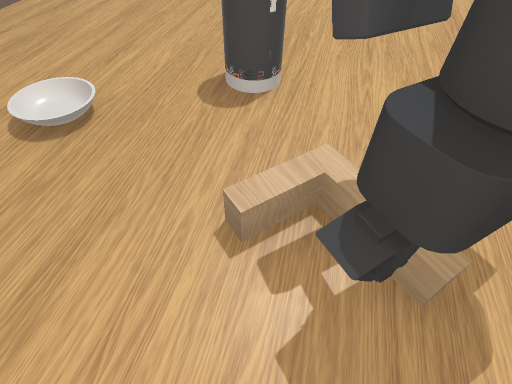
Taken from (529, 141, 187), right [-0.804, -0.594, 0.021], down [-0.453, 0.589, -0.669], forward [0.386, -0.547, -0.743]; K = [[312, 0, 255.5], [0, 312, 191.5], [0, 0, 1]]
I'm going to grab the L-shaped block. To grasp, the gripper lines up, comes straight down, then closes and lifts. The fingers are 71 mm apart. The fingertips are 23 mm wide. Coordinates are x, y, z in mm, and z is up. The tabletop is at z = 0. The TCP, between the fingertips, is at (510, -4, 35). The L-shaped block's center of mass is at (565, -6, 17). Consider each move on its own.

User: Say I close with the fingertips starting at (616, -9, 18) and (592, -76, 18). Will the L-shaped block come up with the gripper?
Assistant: No.

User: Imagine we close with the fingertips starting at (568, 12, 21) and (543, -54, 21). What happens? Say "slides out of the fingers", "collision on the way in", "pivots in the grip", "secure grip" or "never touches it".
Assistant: secure grip

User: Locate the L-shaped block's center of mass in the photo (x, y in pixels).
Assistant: (333, 208)

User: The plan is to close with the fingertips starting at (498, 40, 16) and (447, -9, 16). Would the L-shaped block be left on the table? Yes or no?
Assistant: Yes

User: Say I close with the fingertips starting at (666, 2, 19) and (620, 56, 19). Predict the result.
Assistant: A finger catches its edge, and pushes it aside.

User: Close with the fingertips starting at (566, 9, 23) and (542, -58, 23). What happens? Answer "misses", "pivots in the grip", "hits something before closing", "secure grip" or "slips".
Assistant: secure grip
